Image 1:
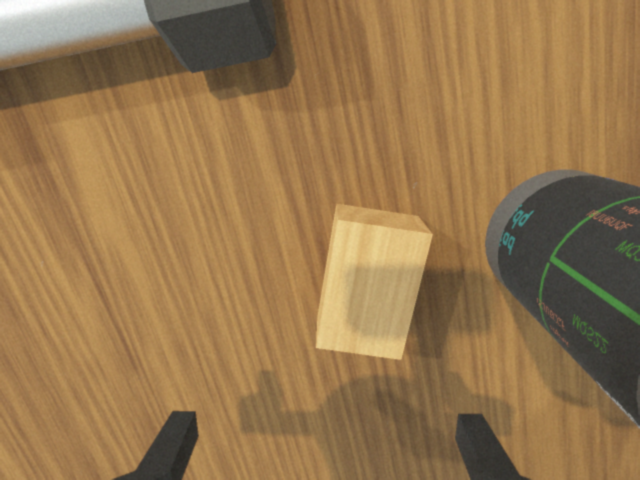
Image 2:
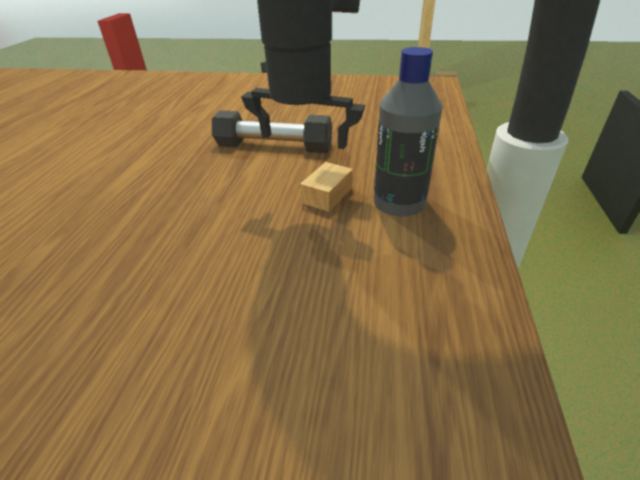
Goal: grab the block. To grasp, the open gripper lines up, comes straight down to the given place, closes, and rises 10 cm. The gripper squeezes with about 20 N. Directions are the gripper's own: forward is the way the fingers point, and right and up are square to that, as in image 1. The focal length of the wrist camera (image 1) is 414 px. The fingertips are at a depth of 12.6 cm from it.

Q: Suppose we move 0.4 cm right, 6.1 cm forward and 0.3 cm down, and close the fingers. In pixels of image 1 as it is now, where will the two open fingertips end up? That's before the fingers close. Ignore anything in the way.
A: (247, 328) and (424, 329)

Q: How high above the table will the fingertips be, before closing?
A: 1.5 cm

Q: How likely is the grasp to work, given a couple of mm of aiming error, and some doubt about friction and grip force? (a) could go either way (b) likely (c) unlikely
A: b
